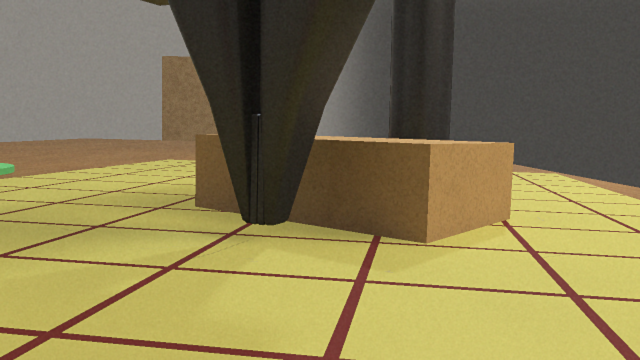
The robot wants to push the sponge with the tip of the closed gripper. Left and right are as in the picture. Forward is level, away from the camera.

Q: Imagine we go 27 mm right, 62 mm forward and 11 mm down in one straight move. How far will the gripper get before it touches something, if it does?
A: About 18 mm
